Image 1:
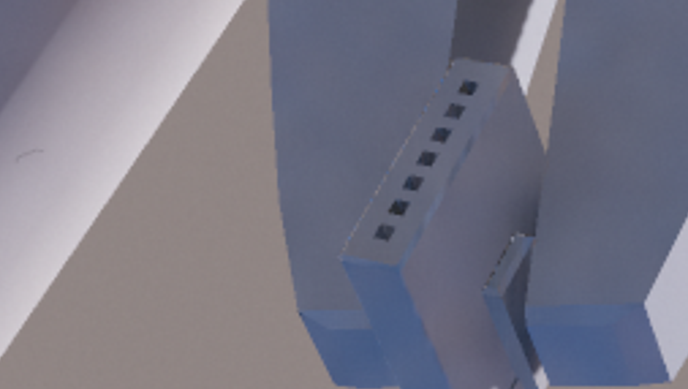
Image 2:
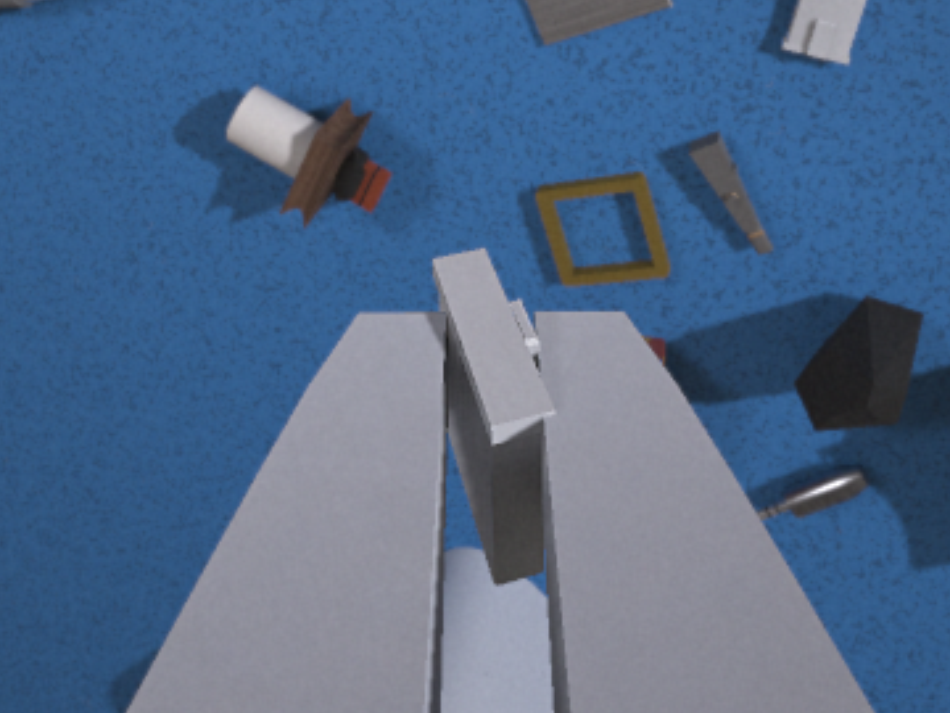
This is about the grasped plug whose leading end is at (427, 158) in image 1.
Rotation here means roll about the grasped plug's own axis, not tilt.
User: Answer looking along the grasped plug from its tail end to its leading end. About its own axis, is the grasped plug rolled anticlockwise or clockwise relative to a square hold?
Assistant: anticlockwise
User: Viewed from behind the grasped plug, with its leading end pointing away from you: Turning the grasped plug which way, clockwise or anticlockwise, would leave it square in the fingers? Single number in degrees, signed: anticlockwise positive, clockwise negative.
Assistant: -16
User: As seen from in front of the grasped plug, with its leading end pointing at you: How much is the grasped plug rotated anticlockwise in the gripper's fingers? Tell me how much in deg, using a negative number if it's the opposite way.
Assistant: -16
